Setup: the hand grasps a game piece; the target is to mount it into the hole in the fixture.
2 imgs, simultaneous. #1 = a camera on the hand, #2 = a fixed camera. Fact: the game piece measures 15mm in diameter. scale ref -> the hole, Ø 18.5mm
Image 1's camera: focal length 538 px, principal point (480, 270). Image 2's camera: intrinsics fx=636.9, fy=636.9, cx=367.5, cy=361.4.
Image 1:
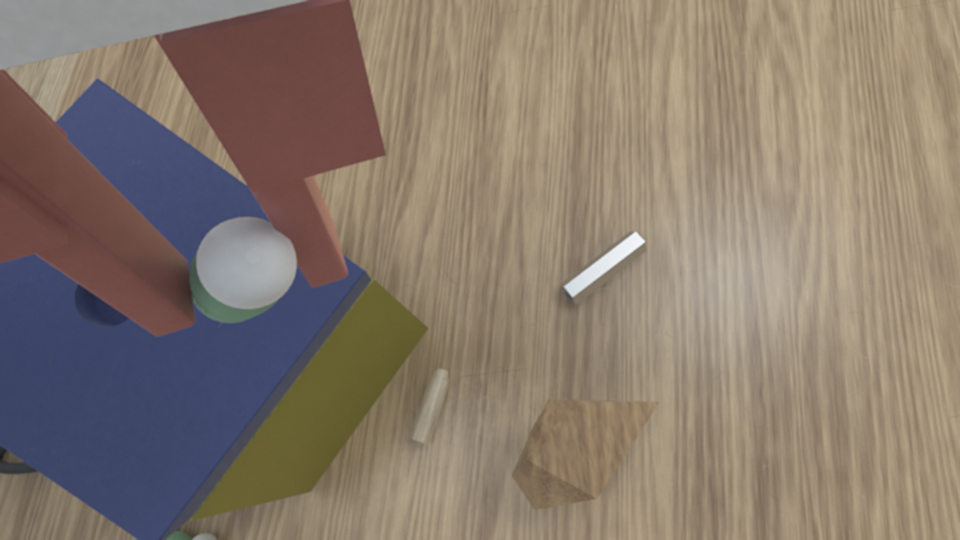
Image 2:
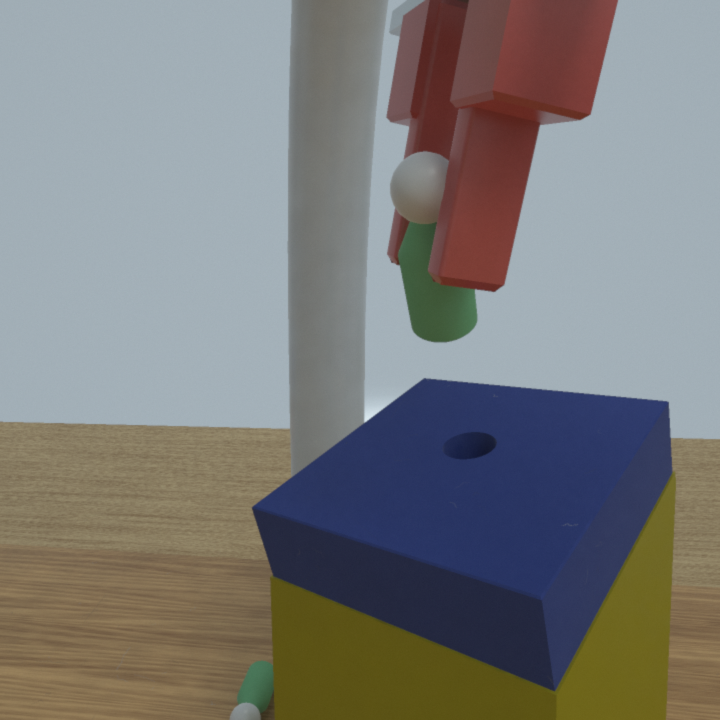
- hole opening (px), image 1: (108, 296)
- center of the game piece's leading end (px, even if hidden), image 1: (231, 285)
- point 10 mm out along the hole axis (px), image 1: (88, 293)
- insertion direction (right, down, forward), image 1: [-0.13, 0.12, 0.98]
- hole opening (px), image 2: (469, 445)
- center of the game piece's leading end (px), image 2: (444, 322)
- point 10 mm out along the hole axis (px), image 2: (464, 419)
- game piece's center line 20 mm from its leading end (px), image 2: (433, 247)
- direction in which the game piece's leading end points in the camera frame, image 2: [0.19, 0.74, 0.65]
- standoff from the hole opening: 61.8 mm
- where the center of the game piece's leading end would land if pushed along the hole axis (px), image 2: (483, 545)
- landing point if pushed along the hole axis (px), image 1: (295, 303)

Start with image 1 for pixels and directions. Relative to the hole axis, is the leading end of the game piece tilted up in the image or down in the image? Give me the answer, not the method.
down

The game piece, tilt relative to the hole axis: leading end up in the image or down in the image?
down

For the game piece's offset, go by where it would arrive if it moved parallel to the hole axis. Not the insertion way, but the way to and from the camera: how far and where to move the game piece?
53.9 mm farther from the camera

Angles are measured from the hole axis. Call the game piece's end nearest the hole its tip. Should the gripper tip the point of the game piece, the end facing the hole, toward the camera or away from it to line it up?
Toward the camera
